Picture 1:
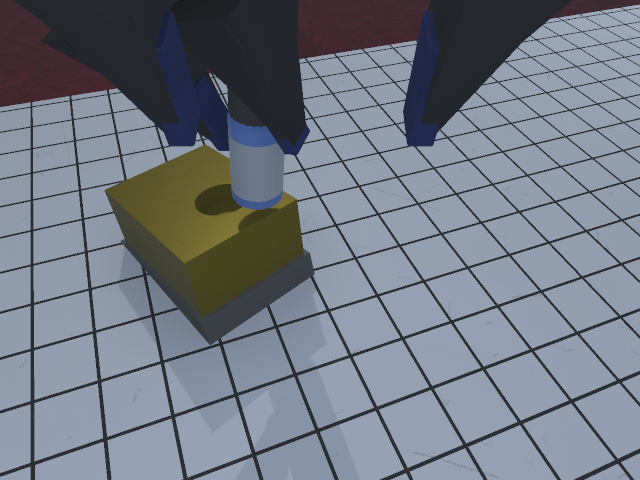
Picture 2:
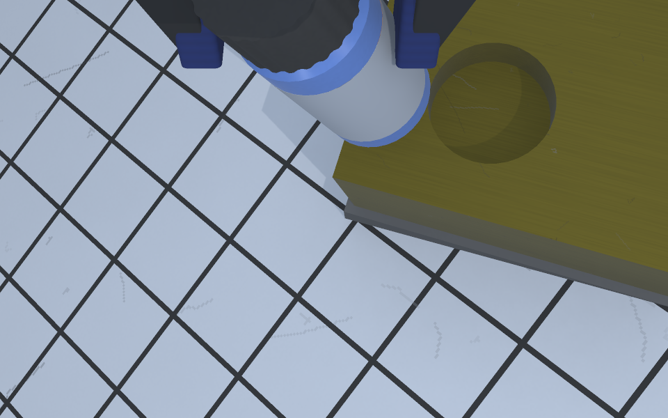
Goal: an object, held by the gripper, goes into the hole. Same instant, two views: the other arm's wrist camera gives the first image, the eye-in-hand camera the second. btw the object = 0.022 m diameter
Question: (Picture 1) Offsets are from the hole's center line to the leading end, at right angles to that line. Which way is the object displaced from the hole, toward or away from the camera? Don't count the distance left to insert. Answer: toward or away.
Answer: toward
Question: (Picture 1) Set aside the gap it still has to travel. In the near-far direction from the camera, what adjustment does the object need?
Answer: Move it farther from the camera.
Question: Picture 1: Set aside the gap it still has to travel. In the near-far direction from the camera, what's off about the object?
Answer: It's too near the camera.
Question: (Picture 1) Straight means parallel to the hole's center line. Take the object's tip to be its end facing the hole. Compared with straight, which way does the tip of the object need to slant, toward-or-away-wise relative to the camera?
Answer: Toward the camera
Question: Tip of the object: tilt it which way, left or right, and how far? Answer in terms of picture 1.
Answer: 7.2° to the right
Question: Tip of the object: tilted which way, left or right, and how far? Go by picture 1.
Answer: 7.2° to the left
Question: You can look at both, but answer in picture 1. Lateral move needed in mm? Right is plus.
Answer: -15.9 mm
